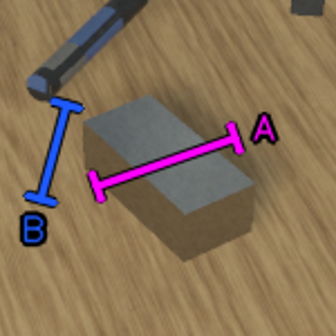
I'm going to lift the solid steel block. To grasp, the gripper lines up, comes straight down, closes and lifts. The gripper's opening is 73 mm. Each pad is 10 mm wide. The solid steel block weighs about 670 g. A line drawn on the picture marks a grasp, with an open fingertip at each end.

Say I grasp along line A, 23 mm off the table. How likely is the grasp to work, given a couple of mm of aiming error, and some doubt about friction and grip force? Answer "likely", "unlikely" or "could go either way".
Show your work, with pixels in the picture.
Open fingertips: (96, 186) and (235, 138)
Way in: clear.
The fingers overlap it by 5 mm from their tips.
Width at the pads: 38 mm
Once gripped, the pads press on it about 5° from head-on.
Weight: about 670 g
Center of mass: (165, 175), 1 mm horizontally from the middle of where it's gripped
The pads can hold that.
Answer: likely
